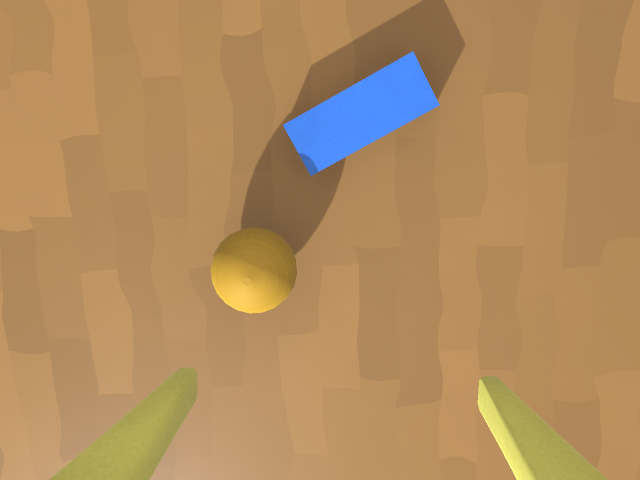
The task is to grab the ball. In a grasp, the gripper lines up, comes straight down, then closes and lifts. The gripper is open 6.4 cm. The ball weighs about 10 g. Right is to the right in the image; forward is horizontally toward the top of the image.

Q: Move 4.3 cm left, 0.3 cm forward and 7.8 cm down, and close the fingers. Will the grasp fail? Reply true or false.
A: false
